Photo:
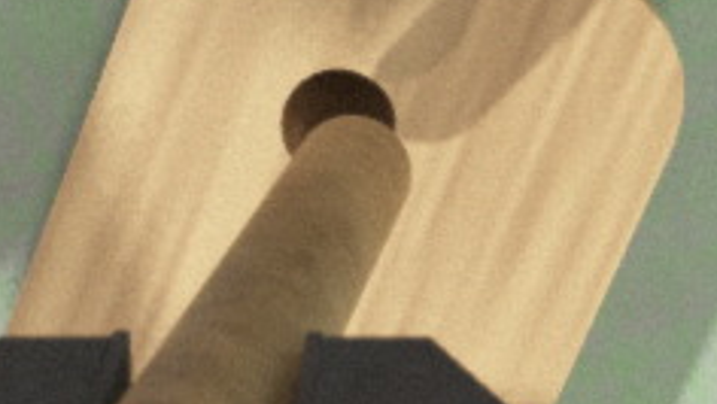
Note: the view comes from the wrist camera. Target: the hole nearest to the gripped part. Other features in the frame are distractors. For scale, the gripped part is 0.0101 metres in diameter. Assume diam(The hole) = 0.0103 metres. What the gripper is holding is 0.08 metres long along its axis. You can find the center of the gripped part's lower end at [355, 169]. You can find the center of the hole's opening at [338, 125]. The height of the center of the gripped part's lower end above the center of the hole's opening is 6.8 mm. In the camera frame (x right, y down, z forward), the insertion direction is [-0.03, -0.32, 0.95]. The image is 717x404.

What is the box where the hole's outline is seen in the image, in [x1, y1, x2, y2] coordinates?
[280, 68, 396, 182]
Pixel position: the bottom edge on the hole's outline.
[339, 182]
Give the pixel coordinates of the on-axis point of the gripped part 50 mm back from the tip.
[252, 348]
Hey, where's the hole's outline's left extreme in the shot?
[280, 126]
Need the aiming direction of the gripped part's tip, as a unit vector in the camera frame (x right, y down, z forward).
[0.08, -0.31, 0.95]
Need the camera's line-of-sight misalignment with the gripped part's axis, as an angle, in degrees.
16 degrees
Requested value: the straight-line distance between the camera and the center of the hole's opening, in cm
20.6 cm
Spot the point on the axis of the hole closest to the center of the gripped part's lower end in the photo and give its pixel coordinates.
[335, 143]
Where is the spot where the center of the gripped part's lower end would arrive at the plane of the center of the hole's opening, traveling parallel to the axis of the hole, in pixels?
[358, 151]
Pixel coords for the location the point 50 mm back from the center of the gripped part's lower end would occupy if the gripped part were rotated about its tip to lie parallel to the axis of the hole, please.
[332, 352]
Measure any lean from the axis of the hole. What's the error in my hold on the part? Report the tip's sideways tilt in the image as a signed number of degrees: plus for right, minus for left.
6°
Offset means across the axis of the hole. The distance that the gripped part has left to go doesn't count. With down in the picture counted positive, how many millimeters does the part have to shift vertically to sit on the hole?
-2.3 mm
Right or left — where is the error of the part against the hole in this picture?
Right
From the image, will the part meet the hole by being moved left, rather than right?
Yes
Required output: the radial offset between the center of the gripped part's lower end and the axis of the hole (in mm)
2.9 mm
